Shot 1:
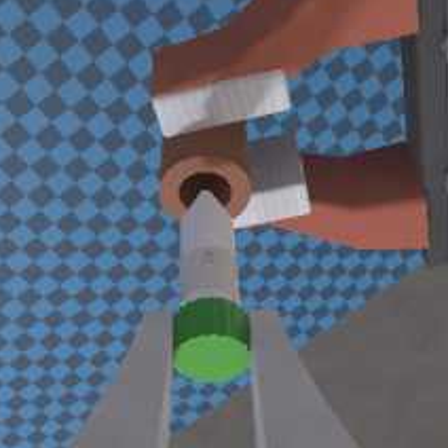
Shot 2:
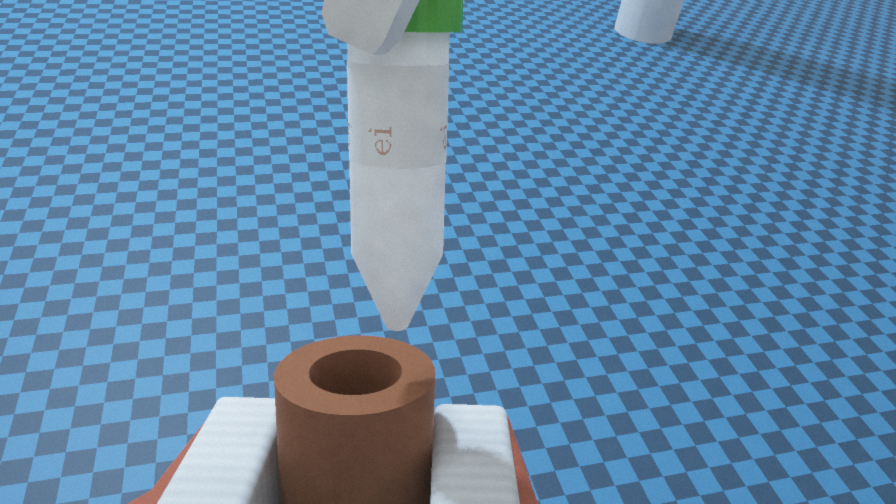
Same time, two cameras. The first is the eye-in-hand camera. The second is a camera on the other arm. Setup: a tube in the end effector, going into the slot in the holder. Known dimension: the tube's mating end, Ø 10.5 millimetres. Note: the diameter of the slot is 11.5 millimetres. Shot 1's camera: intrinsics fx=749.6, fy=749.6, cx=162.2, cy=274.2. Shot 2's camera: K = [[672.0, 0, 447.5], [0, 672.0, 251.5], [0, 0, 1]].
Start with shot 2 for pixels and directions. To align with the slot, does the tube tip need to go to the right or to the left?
left

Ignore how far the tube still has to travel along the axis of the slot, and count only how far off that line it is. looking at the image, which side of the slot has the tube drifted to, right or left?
right

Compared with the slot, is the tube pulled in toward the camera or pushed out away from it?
Pulled in

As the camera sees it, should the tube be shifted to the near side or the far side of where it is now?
the far side

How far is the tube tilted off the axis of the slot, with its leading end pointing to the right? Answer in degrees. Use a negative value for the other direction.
1
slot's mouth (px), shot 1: [205, 193]
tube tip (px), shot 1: [205, 195]
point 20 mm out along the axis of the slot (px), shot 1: [206, 259]
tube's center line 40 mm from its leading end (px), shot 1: [211, 352]
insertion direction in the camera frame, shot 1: [0.03, -0.72, 0.69]
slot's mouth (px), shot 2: [355, 370]
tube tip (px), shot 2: [396, 326]
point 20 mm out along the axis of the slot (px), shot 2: [354, 215]
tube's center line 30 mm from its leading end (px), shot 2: [398, 65]
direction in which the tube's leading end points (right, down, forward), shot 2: [-0.03, 0.94, 0.34]
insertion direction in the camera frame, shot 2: [-0.04, 0.94, 0.32]
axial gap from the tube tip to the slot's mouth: 6.9 mm
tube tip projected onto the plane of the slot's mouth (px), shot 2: [396, 377]
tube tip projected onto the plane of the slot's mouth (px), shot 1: [205, 173]
